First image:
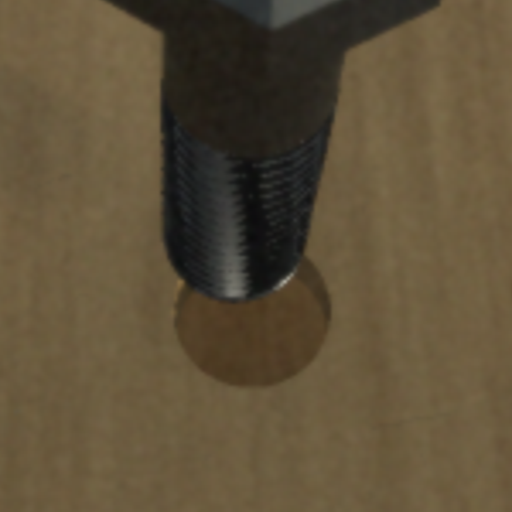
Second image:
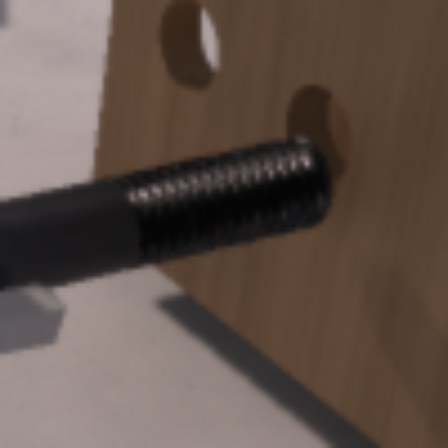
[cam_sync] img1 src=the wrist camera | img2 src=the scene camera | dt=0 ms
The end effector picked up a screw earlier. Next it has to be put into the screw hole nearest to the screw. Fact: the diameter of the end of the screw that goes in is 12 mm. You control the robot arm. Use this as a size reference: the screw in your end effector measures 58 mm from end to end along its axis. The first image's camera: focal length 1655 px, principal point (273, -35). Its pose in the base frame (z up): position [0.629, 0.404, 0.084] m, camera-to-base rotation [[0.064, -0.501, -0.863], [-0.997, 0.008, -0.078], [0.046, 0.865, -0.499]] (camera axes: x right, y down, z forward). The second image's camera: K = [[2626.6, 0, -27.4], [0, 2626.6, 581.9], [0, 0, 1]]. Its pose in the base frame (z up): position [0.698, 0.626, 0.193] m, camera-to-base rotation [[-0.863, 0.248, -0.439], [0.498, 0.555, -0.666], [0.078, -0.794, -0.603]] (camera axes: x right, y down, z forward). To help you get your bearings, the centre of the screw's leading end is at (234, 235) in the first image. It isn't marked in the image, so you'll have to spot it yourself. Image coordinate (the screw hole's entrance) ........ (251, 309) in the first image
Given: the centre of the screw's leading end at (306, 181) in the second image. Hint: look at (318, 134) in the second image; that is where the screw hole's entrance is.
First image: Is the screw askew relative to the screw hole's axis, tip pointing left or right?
left
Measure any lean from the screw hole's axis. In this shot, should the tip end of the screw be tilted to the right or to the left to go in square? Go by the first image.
It should be tilted to the right.
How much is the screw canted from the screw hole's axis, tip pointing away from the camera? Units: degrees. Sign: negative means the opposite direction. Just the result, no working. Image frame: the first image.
0
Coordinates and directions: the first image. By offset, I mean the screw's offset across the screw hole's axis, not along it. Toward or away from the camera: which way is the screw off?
Away from the camera
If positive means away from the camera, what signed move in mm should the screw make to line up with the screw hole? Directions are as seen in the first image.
-6 mm
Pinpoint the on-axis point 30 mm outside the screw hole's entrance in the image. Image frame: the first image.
(252, 161)
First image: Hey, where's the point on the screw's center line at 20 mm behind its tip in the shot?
(244, 135)
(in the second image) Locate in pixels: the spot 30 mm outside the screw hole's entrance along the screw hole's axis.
(126, 183)
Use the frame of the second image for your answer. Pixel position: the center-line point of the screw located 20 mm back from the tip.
(176, 210)
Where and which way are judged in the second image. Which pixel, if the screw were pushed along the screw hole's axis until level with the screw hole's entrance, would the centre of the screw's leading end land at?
(317, 178)
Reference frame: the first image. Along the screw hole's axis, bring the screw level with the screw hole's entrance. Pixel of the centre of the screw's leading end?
(235, 243)
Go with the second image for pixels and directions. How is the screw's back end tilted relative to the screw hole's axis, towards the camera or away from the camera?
away
